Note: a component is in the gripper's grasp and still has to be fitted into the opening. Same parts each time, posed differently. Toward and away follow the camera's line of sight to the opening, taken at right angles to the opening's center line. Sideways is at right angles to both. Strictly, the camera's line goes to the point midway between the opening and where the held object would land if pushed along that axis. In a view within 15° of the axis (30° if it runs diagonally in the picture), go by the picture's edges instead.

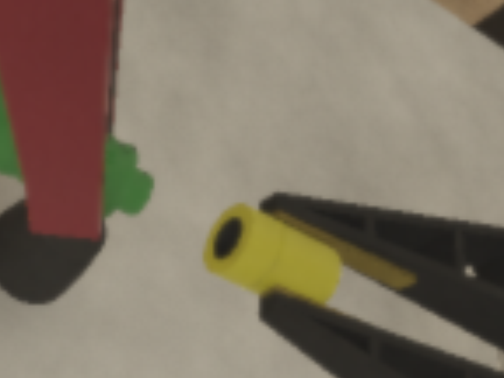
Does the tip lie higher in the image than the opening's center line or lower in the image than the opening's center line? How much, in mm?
0.0 mm
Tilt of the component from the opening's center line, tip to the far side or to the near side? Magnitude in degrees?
0°
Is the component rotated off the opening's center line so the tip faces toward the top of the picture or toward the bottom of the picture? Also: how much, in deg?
0°
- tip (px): (140, 195)
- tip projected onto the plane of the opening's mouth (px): (227, 238)

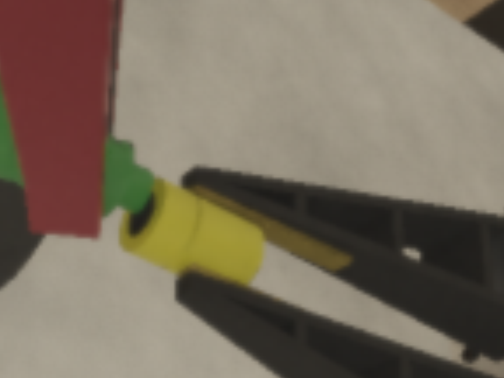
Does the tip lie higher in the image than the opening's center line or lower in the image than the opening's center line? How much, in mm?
higher, 3.6 mm
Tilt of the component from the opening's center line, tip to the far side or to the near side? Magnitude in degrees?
near side, 2°
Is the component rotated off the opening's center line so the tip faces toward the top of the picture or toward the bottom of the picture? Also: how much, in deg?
up, 3°
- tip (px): (141, 191)
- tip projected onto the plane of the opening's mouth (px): (143, 192)

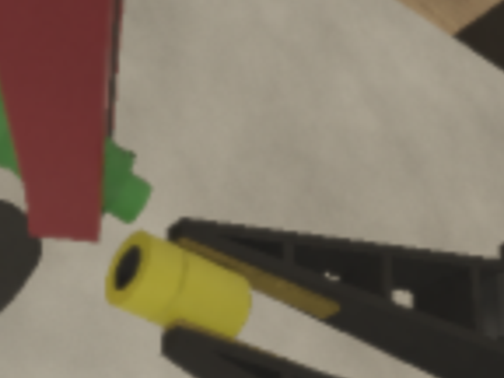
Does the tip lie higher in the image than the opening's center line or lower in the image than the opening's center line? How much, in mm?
higher, 11.1 mm
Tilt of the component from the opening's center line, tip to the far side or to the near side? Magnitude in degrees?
near side, 10°
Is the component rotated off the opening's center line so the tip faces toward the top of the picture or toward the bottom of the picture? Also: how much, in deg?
down, 6°
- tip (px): (139, 204)
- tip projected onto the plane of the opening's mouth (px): (143, 206)

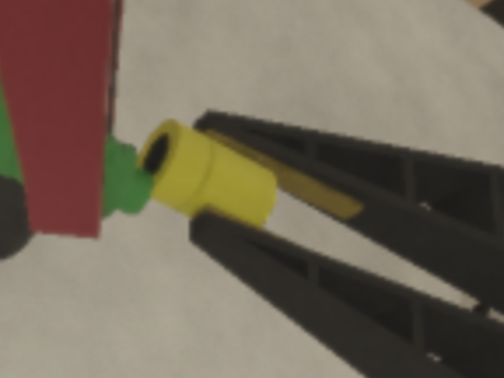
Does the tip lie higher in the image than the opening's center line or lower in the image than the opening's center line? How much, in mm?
lower, 7.4 mm
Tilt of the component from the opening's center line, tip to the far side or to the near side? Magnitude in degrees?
0°
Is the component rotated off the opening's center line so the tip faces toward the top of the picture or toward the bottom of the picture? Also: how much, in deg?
0°
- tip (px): (140, 195)
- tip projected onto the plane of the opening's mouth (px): (141, 195)

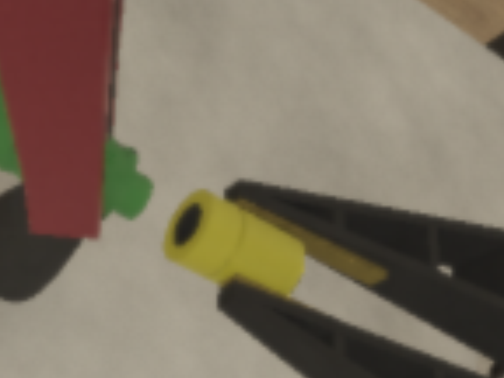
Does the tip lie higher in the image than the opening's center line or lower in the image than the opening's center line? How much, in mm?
higher, 0.2 mm
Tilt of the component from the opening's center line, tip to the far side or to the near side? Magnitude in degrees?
near side, 1°
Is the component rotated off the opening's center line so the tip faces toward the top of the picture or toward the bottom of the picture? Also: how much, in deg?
down, 2°
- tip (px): (140, 199)
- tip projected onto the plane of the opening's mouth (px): (184, 222)

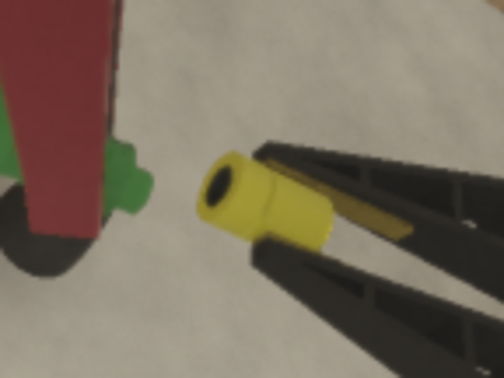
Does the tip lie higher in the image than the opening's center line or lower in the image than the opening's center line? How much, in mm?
lower, 7.3 mm
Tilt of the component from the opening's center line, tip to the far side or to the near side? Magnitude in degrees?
0°
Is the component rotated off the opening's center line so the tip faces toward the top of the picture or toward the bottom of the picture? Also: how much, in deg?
0°
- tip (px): (141, 194)
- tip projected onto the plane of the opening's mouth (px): (215, 228)

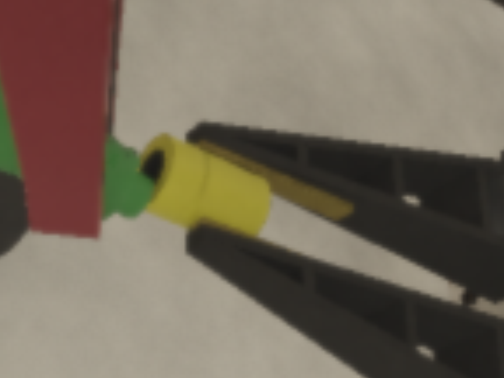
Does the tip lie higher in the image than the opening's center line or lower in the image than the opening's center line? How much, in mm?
lower, 5.5 mm
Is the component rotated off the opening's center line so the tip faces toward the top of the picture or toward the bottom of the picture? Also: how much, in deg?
down, 6°
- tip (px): (139, 199)
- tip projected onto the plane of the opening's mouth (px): (146, 202)

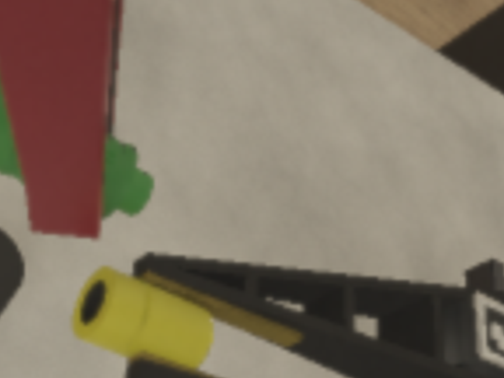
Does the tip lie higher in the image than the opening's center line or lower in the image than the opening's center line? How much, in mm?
higher, 21.4 mm
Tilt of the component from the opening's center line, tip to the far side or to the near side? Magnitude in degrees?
near side, 1°
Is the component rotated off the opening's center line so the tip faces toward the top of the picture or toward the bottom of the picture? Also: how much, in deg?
0°
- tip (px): (140, 195)
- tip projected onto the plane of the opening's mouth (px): (141, 195)
